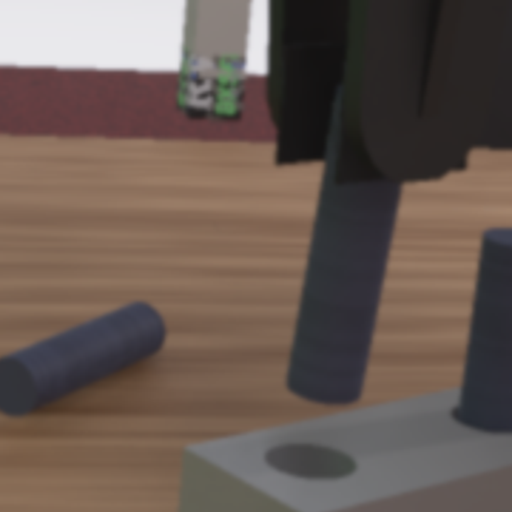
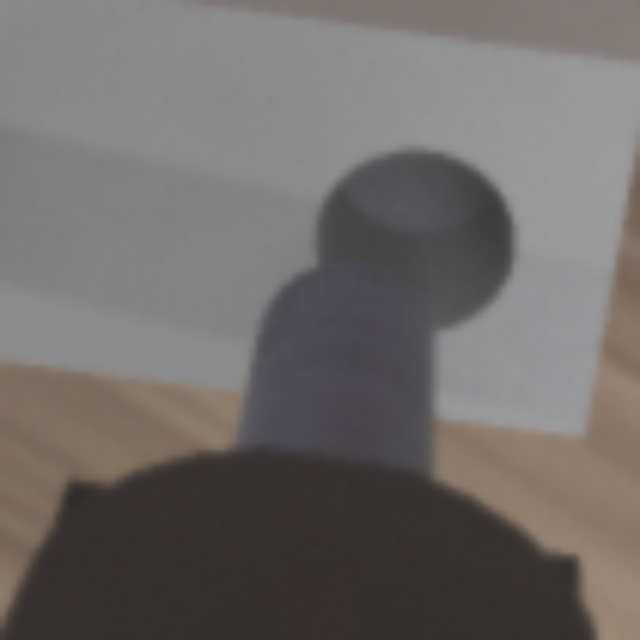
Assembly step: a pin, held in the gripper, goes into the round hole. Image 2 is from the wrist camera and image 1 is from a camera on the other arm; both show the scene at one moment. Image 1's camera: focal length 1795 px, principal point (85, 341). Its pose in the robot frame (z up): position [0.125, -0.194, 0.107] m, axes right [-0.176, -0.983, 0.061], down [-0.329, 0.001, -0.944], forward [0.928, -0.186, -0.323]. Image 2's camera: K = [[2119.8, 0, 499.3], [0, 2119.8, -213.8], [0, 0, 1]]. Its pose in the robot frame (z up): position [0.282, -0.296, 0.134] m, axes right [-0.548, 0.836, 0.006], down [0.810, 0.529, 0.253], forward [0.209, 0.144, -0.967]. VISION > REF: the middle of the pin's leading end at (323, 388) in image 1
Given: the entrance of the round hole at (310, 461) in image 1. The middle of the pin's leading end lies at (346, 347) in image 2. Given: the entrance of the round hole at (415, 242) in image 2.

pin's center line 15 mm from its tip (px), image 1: (343, 283)
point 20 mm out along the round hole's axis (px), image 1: (326, 316)
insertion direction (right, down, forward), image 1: [-0.06, 0.94, 0.32]
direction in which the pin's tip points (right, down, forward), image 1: [-0.11, 0.91, 0.40]
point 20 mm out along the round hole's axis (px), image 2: (402, 422)
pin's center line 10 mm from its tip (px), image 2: (337, 427)
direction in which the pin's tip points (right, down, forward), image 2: [-0.03, -0.15, 0.99]
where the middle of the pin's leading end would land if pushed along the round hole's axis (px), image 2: (355, 273)
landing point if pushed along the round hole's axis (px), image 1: (316, 450)

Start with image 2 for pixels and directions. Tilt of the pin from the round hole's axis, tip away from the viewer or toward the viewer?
away

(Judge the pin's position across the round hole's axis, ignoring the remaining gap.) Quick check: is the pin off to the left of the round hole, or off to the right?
It's off to the left.

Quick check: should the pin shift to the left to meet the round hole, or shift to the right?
It should shift to the right.

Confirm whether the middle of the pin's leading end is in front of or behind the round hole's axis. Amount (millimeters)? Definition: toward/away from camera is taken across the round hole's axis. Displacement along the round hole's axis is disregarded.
2.4 mm behind

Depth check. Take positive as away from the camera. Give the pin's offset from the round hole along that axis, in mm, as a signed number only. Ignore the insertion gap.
+2.4
